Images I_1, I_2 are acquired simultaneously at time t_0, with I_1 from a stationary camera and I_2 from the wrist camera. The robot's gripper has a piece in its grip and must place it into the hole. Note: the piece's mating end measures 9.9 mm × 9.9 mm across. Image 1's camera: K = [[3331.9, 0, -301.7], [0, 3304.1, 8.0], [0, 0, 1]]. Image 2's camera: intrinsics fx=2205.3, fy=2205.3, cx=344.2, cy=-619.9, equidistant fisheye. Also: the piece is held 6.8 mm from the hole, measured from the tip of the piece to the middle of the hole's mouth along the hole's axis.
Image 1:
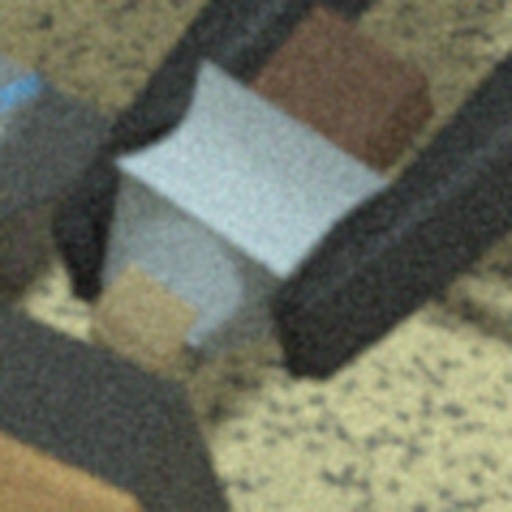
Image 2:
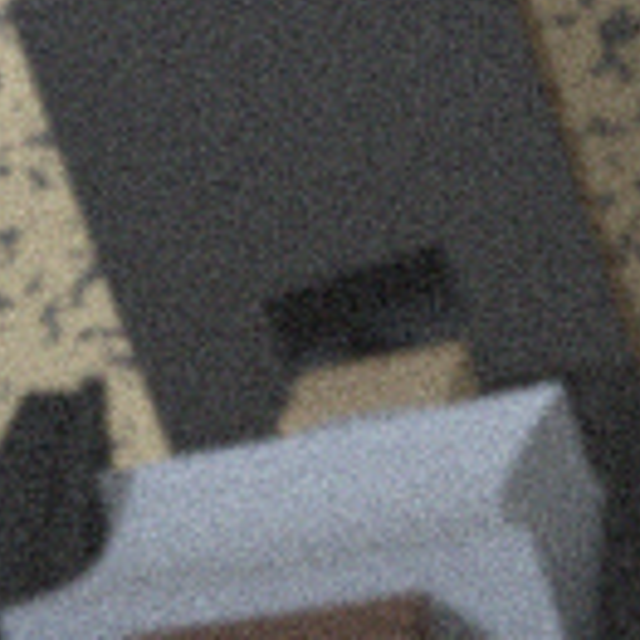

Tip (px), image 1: (119, 363)
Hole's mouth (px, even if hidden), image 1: (98, 414)
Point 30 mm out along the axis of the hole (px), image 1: (220, 188)
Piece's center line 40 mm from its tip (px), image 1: (340, 102)
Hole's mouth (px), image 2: (381, 355)
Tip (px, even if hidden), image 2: (412, 415)
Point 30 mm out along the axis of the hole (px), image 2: (392, 558)
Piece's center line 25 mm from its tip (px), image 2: (334, 625)
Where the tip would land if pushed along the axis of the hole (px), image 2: (408, 376)
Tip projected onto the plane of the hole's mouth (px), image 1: (91, 415)
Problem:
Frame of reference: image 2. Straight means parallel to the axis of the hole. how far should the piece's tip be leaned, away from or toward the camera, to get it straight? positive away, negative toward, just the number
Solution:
+4°
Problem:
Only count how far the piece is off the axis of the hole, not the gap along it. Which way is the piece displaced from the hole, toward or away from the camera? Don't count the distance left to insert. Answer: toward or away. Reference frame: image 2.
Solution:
away
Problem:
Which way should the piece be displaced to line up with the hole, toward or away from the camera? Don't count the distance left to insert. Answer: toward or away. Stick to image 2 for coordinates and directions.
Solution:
toward
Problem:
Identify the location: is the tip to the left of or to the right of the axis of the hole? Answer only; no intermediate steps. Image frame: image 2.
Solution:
Right
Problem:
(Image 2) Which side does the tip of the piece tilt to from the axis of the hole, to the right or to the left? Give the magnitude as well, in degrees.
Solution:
Right, 11°
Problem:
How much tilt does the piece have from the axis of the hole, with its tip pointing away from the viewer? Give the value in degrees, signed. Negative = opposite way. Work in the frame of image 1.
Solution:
3
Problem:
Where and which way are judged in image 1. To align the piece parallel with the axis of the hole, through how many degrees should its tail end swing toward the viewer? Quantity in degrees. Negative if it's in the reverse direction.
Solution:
-3
